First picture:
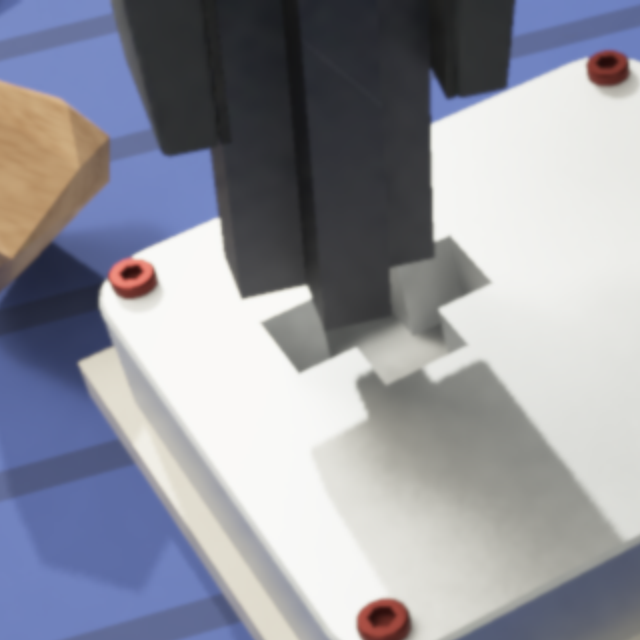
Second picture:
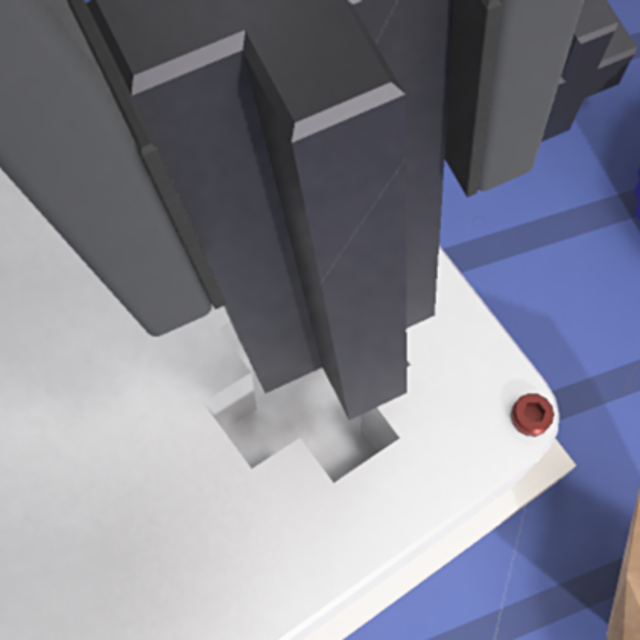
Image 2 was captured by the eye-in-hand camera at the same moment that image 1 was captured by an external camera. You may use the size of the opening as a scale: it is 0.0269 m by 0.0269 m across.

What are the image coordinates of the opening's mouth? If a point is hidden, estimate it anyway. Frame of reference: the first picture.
x=376, y=302
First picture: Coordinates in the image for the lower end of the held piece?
x=330, y=260
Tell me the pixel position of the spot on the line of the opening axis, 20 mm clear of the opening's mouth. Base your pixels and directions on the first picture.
x=347, y=176
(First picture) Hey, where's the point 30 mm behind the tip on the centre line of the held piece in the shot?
x=314, y=58
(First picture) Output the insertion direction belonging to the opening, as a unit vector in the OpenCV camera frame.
[0.06, 0.65, 0.75]
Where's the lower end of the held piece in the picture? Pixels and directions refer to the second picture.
x=337, y=330
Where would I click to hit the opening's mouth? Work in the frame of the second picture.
x=309, y=383
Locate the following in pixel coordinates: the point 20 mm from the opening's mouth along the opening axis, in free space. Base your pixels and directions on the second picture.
x=311, y=311
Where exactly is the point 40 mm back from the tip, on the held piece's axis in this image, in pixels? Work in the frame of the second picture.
x=291, y=80
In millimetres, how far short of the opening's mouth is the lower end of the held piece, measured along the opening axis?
9.7 mm
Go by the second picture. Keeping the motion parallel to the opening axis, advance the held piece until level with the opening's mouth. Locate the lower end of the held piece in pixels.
x=334, y=363
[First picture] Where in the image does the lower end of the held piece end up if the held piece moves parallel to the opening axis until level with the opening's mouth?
x=344, y=320
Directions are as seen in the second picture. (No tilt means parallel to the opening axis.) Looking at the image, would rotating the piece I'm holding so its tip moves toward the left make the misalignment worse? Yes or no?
No
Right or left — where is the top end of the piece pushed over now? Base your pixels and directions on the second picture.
It is pushed over to the left.
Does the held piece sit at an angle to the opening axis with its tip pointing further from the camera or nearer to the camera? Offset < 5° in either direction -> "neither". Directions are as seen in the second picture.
neither
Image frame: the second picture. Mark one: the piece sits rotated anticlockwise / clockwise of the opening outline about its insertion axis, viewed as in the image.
clockwise
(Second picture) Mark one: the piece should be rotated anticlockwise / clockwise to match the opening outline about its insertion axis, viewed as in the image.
anticlockwise
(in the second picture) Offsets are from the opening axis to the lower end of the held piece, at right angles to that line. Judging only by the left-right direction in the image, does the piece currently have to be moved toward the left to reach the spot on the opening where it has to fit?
Yes
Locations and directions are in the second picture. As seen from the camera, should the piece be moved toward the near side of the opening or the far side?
near
